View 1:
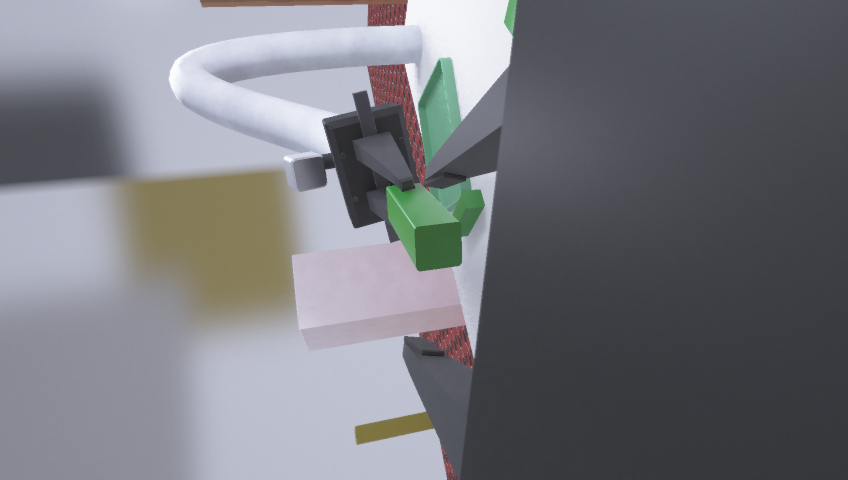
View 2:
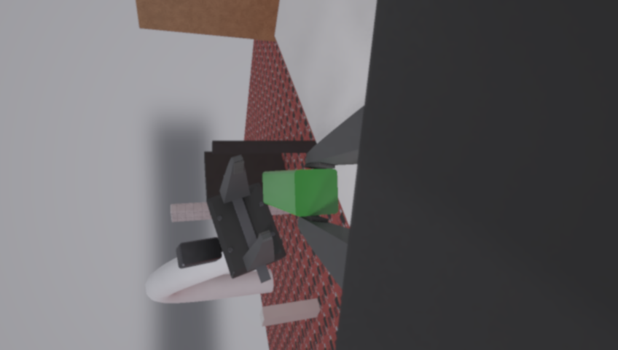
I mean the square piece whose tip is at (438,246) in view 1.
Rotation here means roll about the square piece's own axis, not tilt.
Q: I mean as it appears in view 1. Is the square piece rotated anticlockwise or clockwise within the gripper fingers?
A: Clockwise
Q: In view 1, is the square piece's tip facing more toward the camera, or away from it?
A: Toward
